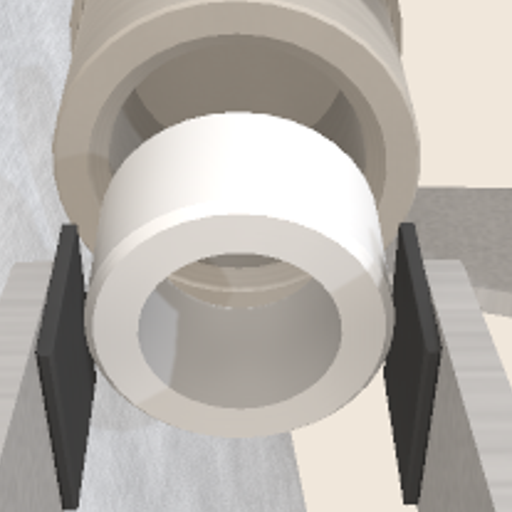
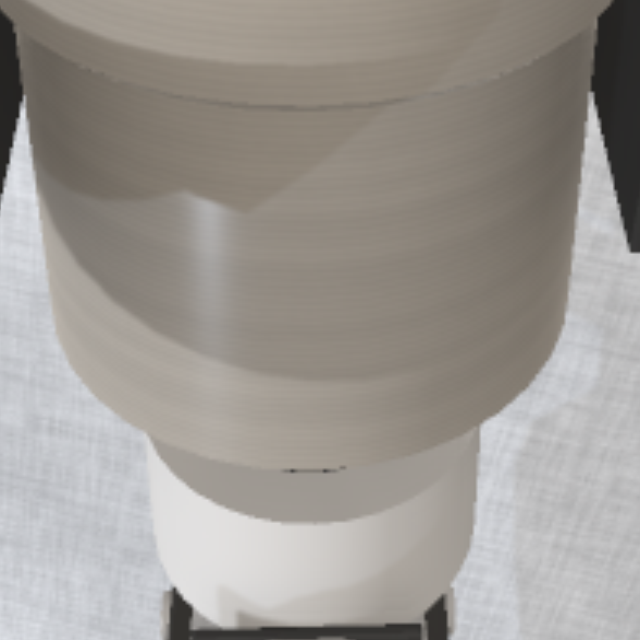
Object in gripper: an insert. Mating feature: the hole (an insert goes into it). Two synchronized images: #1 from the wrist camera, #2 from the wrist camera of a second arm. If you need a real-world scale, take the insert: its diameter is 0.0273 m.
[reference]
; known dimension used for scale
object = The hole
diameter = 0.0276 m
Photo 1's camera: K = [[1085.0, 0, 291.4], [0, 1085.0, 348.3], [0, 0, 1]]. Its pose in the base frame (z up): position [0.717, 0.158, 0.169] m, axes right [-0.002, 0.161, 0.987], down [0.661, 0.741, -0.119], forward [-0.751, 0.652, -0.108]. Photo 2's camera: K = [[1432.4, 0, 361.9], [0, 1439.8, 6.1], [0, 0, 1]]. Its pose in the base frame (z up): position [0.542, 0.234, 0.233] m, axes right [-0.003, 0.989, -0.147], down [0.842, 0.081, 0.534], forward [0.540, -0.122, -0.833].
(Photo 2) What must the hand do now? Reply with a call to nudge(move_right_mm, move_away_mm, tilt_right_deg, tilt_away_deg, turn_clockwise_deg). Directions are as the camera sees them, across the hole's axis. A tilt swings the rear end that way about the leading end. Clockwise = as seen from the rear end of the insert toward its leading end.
nudge(0.0, 0.1, 0, 0, 0)
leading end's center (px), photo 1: [239, 236]
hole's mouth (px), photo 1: [238, 174]
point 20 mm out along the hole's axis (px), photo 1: [238, 290]
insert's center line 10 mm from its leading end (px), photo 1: [240, 300]
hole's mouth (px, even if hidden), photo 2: [311, 274]
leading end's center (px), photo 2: [312, 385]
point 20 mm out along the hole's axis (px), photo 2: [313, 459]
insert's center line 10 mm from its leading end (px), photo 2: [314, 472]
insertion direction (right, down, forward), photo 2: [0.01, -0.86, -0.50]
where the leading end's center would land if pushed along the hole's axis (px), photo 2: [311, 275]
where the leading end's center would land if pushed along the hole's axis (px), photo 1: [239, 174]
